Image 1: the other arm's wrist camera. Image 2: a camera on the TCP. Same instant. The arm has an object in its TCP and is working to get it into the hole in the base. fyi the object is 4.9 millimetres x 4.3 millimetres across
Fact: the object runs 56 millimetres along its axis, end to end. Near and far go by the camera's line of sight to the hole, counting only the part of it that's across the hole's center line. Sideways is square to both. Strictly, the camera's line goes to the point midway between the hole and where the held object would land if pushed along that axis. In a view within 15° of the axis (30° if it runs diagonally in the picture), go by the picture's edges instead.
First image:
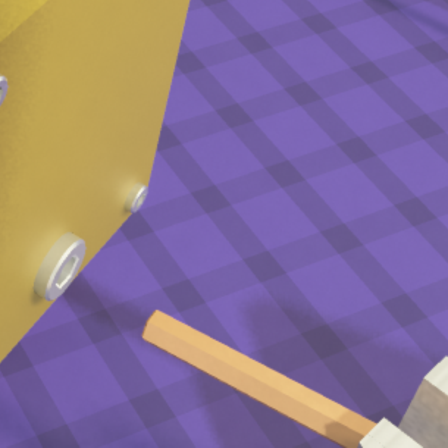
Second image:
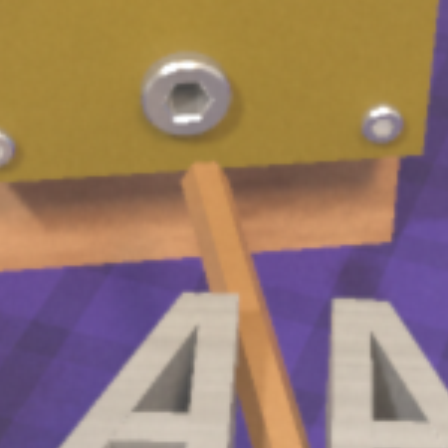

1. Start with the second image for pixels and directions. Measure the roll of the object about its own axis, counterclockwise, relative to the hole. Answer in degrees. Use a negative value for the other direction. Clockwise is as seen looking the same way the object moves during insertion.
0.0

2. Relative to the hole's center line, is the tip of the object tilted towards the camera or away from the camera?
away

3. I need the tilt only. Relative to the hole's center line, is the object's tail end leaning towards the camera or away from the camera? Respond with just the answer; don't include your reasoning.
towards
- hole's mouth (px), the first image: [67, 271]
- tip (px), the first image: [149, 324]
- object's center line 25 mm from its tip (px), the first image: [328, 419]
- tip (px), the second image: [203, 178]
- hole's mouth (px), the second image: [187, 101]
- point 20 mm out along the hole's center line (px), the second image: [209, 213]
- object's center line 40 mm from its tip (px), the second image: [273, 421]
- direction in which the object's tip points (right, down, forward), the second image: [-0.24, -0.60, 0.76]
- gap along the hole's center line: 13.2 mm
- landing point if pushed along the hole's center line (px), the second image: [189, 106]
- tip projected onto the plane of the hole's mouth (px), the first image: [67, 273]

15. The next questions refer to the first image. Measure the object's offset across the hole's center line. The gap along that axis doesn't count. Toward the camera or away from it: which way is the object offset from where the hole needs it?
Away

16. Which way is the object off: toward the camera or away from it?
Away from the camera, 0.7 mm.
